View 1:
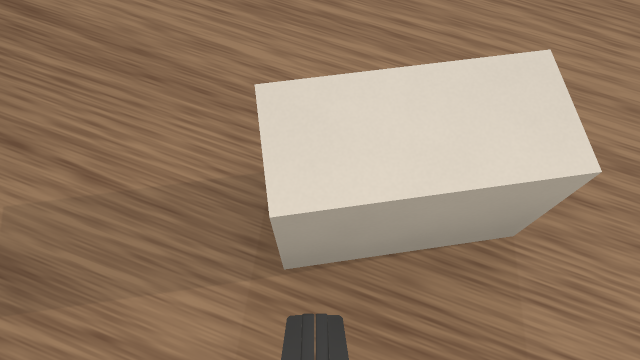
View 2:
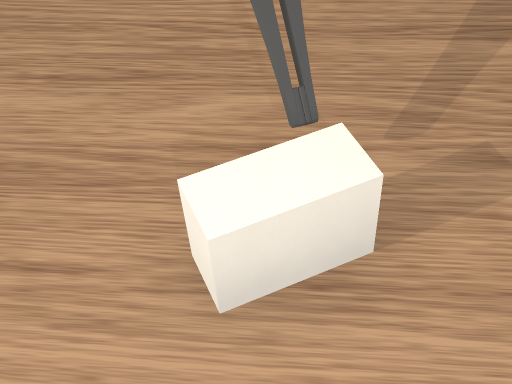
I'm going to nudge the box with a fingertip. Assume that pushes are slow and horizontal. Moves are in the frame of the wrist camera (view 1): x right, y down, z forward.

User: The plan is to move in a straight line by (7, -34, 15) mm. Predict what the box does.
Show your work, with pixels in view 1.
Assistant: The push goes from (314, 326) to (346, 165).
In view 1, it goes mostly up.
The center of mass is at (402, 171). Projected to the push's height, it's at (408, 157).
The push's line passes left of the center of mass.
Pushing up, left of the center of mass, turns it clockwise.
Answer: It slides, and turns clockwise by about 20° (seen from above).

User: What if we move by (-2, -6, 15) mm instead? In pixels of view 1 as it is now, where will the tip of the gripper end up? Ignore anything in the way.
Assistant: (306, 283)

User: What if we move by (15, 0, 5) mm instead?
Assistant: (383, 319)
